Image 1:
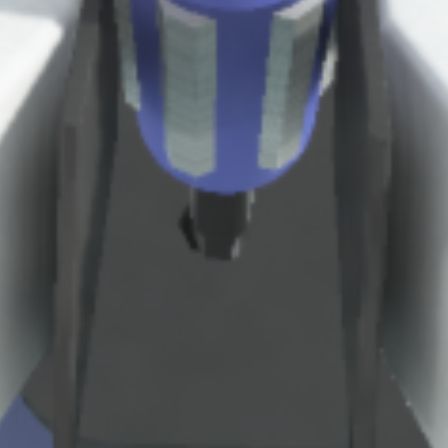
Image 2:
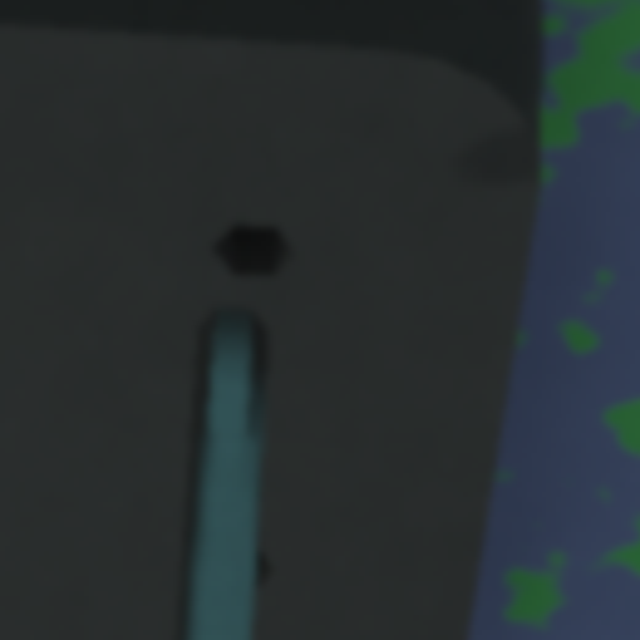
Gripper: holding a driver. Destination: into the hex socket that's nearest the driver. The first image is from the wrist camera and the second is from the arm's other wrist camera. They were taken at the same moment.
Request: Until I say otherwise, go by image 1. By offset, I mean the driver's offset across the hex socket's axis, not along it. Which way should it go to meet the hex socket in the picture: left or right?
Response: Left

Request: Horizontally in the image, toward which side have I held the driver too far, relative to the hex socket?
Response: The right.

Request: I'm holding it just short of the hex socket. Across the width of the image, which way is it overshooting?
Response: To the right.

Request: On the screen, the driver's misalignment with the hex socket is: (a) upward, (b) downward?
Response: (b) downward

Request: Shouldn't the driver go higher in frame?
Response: Yes

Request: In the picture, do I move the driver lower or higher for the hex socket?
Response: Move it higher in the picture.
